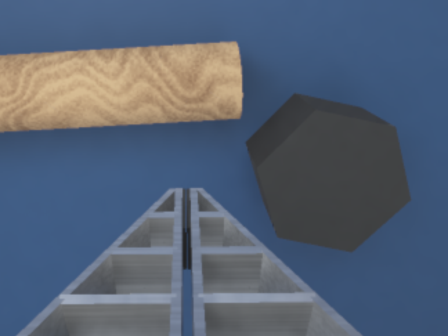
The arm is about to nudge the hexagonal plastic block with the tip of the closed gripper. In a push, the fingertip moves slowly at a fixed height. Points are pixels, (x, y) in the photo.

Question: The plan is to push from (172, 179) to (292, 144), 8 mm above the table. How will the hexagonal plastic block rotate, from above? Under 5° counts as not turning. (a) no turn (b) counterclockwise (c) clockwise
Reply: c
